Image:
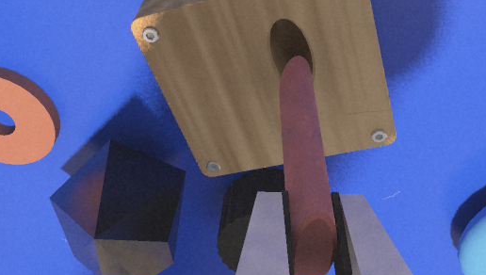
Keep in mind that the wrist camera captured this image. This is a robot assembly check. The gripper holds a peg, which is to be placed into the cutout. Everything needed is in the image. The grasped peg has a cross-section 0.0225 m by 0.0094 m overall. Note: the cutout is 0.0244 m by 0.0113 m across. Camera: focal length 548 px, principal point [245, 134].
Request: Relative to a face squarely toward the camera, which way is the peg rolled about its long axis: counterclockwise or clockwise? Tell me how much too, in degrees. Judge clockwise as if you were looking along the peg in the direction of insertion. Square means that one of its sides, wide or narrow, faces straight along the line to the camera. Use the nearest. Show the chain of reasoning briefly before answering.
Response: Across its tip, its midline runs from [282, 87] to [307, 88]
Square to the camera, that would run from [282, 89] to [307, 86]
So it's rolled about 10° clockwise
So: 10 degrees clockwise
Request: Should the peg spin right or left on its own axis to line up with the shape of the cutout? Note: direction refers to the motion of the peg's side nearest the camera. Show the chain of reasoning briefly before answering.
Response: Across its tip, its midline runs from [282, 87] to [307, 88]
Matched to the cutout, that would run from [282, 91] to [307, 84]
So it's rolled about 19° right
So: Left
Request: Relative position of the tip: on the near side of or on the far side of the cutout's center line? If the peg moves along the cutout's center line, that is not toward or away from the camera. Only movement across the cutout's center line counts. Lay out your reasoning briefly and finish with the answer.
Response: Tip at [295, 88], cutout at [291, 56]
Gap along the axis ≈ 6.9 mm
Pushed straight in, it lands at [295, 75]
Its miss has a component of 18.5 px to the far side
Scale that way ≈ 2.87 px/mm
Offset = 18.5 / 2.87 = 6.4 mm
So: Far side
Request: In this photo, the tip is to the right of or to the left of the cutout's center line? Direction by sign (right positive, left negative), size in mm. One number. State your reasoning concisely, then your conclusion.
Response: Tip at [295, 88], cutout at [291, 56]
Gap along the axis ≈ 6.9 mm
Pushed straight in, it lands at [295, 75]
Its miss has a component of 4.5 px right
Scale that way ≈ 3.37 px/mm
Offset = 4.5 / 3.37 = 1.3 mm
So: 1.3
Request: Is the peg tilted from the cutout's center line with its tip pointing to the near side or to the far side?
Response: Far side
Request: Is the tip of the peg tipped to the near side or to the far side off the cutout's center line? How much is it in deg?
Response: 2 degrees to the far side
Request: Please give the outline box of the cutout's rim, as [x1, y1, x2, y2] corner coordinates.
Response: [269, 19, 312, 89]
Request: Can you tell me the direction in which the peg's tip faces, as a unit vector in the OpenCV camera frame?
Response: [0.01, -0.61, 0.79]
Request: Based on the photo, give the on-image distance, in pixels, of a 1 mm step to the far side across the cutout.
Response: 2.9
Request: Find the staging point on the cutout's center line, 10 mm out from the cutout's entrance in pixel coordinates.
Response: [290, 75]
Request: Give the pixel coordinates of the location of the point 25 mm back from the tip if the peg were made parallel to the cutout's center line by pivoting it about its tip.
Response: [294, 143]
